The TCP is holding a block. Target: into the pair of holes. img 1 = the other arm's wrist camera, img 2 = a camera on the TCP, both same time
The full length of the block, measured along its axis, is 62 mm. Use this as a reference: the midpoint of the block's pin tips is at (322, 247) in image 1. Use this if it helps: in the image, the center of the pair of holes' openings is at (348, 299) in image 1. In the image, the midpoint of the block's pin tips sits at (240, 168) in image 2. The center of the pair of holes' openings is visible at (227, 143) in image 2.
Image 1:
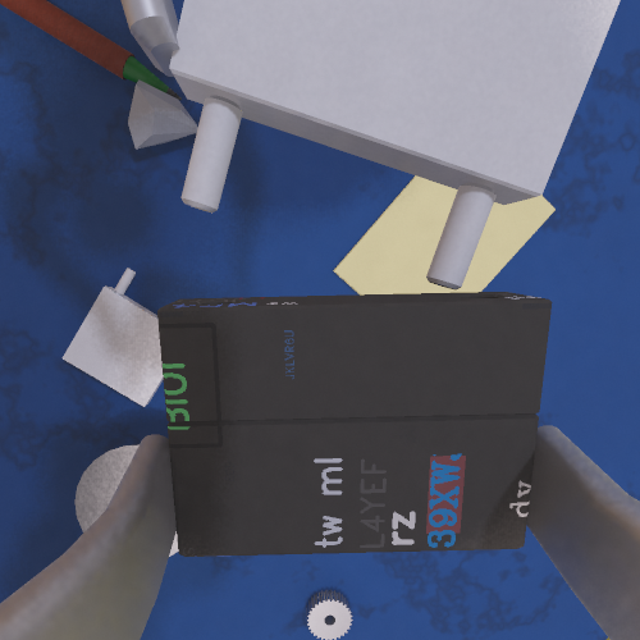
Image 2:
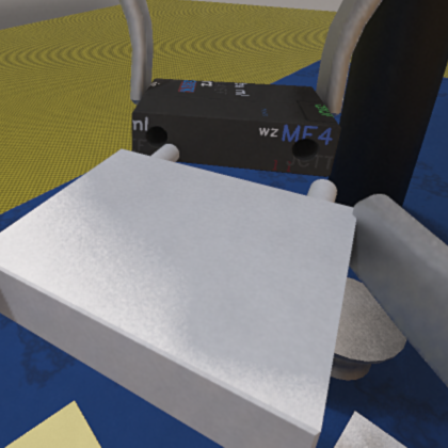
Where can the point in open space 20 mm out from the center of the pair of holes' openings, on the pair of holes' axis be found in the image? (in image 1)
(349, 151)

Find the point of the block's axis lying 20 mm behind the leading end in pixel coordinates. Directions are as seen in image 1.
(366, 107)

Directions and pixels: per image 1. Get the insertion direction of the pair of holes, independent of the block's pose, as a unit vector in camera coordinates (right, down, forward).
[0.02, 0.97, 0.25]

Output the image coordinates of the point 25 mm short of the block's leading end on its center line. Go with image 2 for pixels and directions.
(203, 217)

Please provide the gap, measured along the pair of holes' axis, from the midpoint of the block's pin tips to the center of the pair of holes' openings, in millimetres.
7.4

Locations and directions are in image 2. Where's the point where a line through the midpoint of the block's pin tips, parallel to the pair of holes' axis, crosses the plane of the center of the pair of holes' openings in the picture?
(239, 156)

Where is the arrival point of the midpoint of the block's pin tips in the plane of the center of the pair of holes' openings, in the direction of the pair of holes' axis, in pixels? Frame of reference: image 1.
(323, 297)

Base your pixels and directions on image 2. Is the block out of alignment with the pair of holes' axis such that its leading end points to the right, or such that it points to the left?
Right

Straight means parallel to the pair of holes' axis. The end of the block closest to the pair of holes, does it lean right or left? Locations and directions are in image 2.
It leans right.

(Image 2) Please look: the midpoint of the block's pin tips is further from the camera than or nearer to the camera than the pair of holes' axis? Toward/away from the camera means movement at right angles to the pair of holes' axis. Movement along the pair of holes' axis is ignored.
Further

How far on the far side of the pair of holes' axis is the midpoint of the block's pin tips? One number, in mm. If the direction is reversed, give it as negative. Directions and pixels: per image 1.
+3.2
